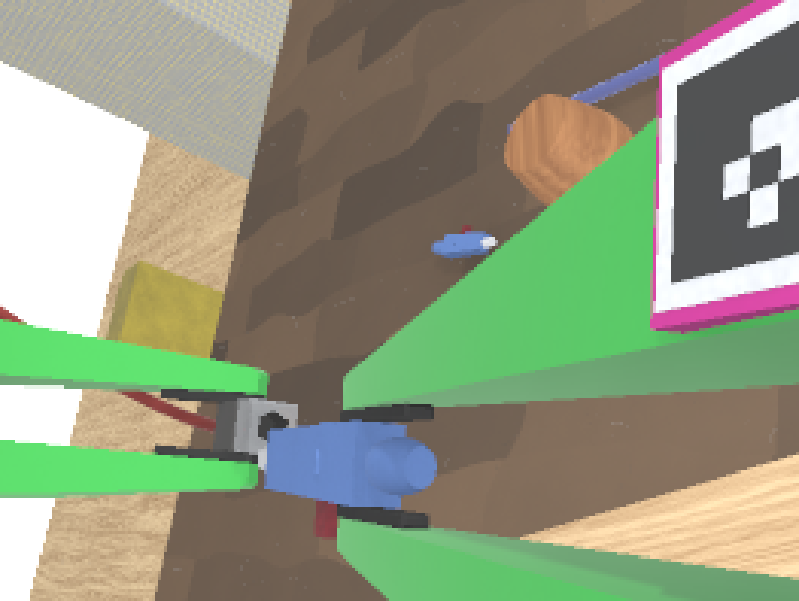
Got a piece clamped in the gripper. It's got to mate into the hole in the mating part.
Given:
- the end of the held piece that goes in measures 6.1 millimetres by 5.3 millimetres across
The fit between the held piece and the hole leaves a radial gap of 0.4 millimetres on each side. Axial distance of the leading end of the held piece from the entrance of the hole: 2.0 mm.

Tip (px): x=270, y=459
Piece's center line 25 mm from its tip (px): x=322, y=462
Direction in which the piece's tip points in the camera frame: [-0.48, -0.01, 0.88]
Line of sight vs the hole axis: 21°
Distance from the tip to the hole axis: 6.4 mm
